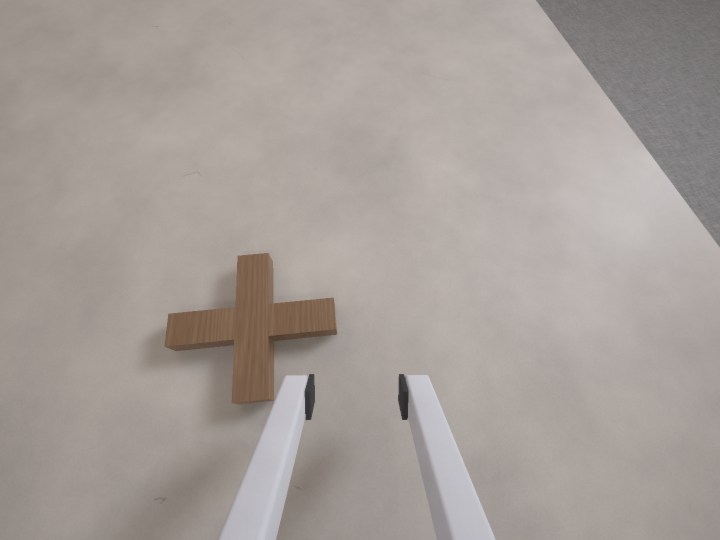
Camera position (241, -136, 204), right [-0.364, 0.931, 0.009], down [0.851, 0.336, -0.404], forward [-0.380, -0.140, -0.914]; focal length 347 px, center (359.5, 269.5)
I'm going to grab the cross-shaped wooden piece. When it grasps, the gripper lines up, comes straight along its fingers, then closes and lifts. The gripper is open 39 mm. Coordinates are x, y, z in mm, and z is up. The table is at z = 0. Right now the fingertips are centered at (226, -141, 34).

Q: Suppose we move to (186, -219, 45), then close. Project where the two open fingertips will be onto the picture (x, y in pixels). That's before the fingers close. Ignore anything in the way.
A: (207, 250) and (283, 250)

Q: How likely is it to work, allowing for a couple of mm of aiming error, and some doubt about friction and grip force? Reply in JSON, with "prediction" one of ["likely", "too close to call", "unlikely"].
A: {"prediction": "unlikely"}

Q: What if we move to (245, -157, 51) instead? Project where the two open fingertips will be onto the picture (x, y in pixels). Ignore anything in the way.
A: (256, 414) and (352, 414)

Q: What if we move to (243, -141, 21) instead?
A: (303, 424) and (384, 424)

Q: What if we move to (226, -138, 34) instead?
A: (320, 389) and (404, 389)
